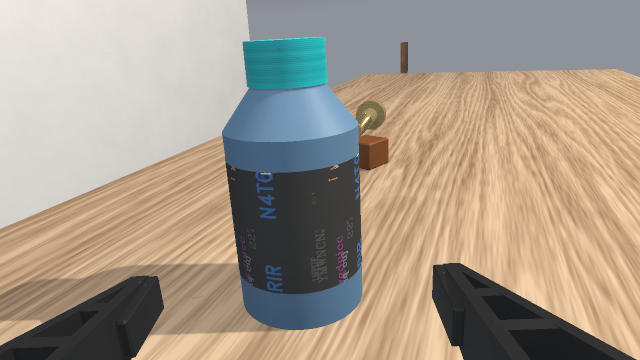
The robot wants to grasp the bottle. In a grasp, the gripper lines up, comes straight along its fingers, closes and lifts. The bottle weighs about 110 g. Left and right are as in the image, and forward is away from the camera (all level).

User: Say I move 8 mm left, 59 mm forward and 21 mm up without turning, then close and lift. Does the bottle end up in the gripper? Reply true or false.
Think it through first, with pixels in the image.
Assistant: Open fingertips: (185, 150) and (369, 141)
Their height above the table: 63 mm
Way in: clear.
The fingers overlap it by 20 mm from their tips.
Width at the pads: 46 mm
Once gripped, the pads press on it about 15° from head-on.
Weight: about 110 g
Center of mass: (295, 195)
The pads can hold that.
Answer: true
